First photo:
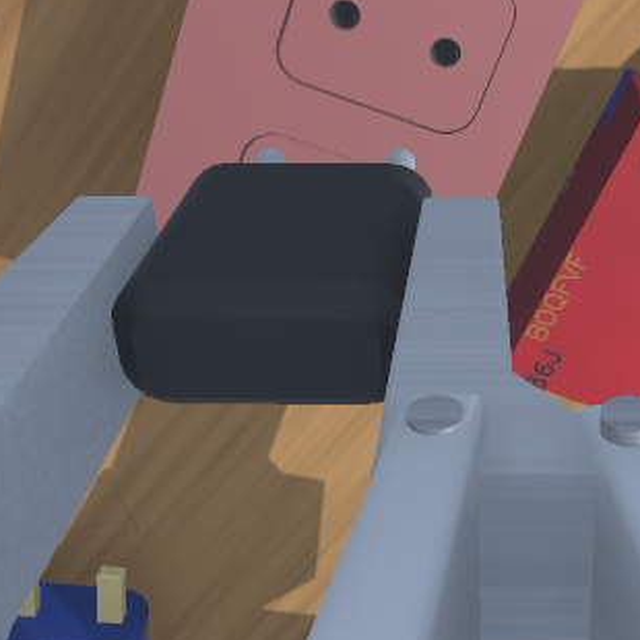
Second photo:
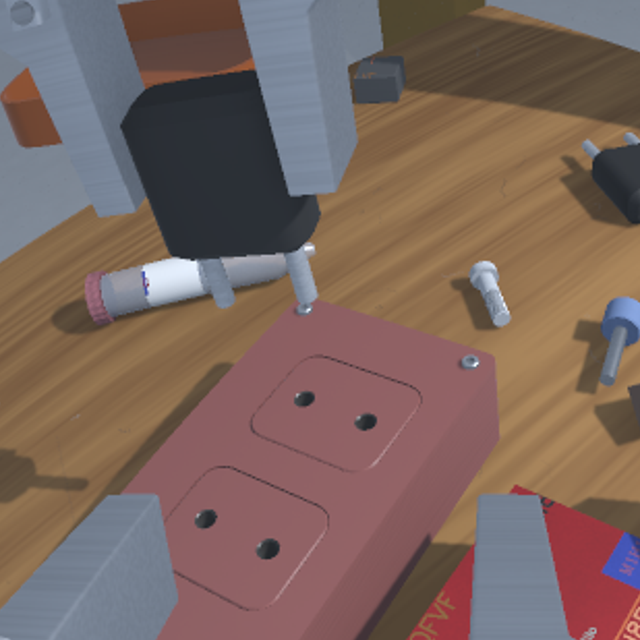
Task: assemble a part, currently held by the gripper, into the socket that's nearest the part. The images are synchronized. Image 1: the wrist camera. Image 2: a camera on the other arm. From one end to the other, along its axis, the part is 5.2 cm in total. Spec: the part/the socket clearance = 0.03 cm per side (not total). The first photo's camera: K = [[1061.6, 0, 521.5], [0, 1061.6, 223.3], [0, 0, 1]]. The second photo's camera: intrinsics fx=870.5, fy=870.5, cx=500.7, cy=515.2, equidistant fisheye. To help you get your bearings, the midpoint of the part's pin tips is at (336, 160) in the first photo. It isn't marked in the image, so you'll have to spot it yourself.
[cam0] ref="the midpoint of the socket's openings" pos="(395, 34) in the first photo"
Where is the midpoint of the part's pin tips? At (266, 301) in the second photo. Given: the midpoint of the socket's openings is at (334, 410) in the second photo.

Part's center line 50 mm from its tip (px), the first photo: (261, 351)
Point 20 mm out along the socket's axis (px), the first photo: (387, 72)
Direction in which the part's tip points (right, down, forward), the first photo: [0.00, -0.46, 0.89]
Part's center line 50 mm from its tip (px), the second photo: (200, 94)
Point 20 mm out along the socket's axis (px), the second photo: (319, 352)
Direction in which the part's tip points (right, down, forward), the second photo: [0.08, 0.60, 0.80]
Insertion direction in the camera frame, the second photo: [0.04, 0.58, 0.81]
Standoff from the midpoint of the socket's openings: 4.12 cm
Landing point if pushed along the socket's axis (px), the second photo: (304, 427)
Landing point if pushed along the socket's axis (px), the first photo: (361, 65)

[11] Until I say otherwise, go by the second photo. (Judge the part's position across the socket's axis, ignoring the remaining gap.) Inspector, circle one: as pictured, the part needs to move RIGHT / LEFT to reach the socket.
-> Right

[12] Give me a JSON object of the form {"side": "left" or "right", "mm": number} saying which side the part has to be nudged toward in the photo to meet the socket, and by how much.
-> {"side": "right", "mm": 8.3}

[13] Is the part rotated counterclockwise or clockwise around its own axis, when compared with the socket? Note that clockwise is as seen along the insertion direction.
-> Counterclockwise

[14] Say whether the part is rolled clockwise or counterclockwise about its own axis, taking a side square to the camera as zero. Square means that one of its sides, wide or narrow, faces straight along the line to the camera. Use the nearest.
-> Clockwise

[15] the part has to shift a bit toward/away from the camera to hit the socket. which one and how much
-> away, 2.7 mm

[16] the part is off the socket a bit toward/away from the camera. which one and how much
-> toward, 2.7 mm

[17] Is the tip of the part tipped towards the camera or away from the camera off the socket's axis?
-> Towards

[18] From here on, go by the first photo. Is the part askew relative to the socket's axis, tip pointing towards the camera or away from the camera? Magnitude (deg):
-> 0°
